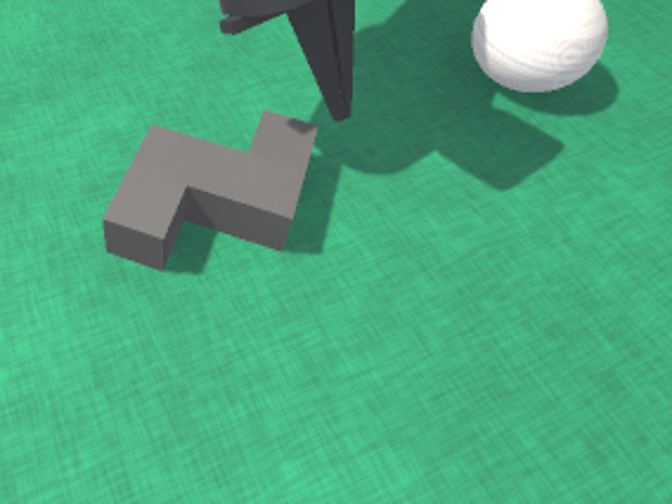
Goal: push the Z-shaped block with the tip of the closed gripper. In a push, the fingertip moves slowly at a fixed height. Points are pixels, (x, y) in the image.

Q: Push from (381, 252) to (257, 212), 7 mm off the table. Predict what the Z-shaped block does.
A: It slides along with almost no turn.
